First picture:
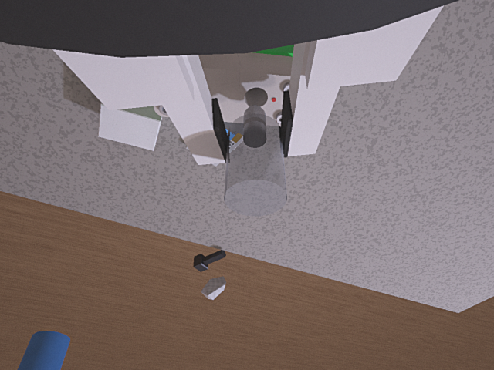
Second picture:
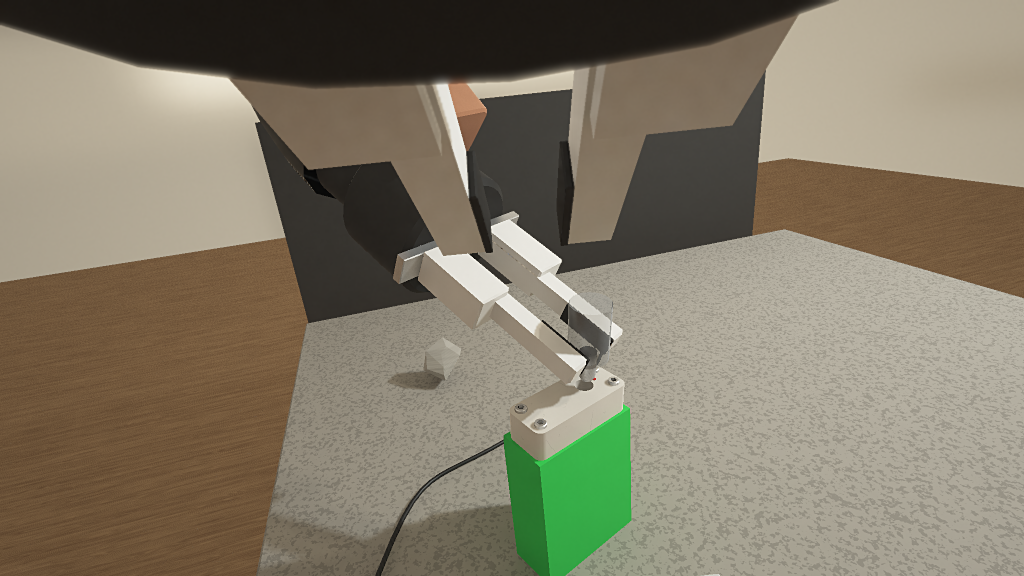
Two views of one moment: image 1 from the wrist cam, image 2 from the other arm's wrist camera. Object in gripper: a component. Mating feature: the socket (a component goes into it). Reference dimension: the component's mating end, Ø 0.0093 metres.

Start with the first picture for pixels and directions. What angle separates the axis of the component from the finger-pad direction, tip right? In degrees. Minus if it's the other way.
3.4

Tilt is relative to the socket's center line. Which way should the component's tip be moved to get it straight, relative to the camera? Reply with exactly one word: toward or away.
away

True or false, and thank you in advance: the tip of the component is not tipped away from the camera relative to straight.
True

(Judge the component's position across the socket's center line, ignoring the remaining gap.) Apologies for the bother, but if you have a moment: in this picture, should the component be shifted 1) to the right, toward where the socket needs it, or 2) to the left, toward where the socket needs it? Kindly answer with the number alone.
1

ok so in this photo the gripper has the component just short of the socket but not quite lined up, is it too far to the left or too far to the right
too far to the left

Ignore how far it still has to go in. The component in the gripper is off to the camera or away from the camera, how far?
Away from the camera, 2.3 mm.

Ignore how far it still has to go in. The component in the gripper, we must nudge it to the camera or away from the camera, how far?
To the camera, 2.3 mm.
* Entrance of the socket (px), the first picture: (256,97)
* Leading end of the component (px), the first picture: (254,110)
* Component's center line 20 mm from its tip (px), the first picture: (254,143)
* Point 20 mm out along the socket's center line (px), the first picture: (258,126)
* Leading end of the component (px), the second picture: (586,378)
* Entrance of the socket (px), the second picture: (584,385)
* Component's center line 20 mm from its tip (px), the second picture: (588,347)
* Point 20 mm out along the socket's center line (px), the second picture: (584,354)
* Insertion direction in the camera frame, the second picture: [0.04, 0.90, 0.43]
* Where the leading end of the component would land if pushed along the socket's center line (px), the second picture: (586,387)
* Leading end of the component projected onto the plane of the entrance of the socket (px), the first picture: (253,102)

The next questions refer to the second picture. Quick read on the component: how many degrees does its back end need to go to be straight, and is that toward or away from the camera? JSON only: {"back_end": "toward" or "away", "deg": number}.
{"back_end": "away", "deg": 3.7}

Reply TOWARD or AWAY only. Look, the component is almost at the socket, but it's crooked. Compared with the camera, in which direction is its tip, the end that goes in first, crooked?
AWAY
